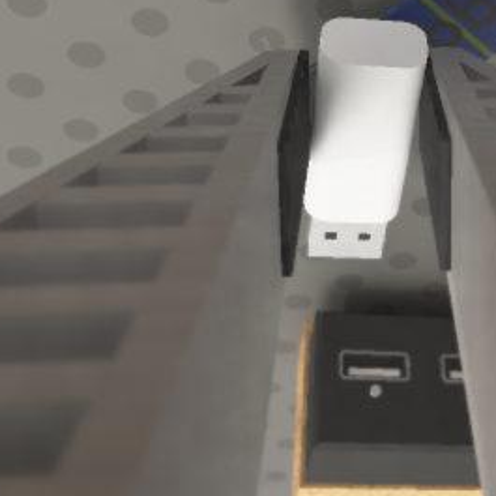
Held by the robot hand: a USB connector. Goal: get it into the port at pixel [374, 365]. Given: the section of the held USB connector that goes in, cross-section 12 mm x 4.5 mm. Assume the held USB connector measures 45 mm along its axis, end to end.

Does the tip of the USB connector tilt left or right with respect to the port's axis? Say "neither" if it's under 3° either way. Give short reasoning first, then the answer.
Tip at (344, 246)
30 mm back along its center line: (363, 119)
If it were straight, that would be at (370, 123)
The difference has a component of 8.5 px left
At about 6.94 px/mm, that's 8.5 / 6.94 = 1.2 mm
Its rear end leans asin(1.2 / 30) = 2° that way, so its tip points right
Final answer: neither
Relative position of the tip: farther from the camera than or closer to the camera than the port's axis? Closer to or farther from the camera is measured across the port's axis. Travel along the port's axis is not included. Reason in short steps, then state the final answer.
Tip at (344, 246), port at (374, 365)
Gap along the axis ≈ 37.7 mm
Pushed straight in, it lands at (318, 365)
Its miss has a component of 13.6 px closer to the camera
Scale that way ≈ 4.83 px/mm
Offset = 13.6 / 4.83 = 2.8 mm
Final answer: Closer
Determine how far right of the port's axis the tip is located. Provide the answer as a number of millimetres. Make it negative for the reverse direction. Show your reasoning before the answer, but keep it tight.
Tip at (344, 246), port at (374, 365)
Gap along the axis ≈ 37.7 mm
Pushed straight in, it lands at (318, 365)
Its miss has a component of 54.3 px left
Scale that way ≈ 5.29 px/mm
Offset = 54.3 / 5.29 = 10.3 mm
Final answer: -10.3
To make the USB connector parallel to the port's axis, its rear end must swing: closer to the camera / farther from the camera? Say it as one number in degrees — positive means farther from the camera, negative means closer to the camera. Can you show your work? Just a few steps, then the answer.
Tip at (344, 246)
30 mm back along its center line: (363, 119)
If it were straight, that would be at (370, 123)
The difference has a component of 2.3 px farther from the camera
At about 5.08 px/mm, that's 2.3 / 5.08 = 0.5 mm
Its rear end leans asin(0.5 / 30) = 1° that way, so its tip points closer to the camera
Final answer: -1
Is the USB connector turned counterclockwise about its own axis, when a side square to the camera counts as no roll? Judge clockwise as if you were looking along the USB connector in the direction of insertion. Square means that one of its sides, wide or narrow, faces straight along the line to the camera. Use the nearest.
Yes
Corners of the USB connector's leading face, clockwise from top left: (307, 234), (380, 237), (381, 259), (307, 256)
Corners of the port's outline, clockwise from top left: (342, 353), (406, 355), (407, 378), (342, 376)
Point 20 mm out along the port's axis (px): (391, 307)
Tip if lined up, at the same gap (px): (408, 248)
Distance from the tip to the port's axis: 10.7 mm
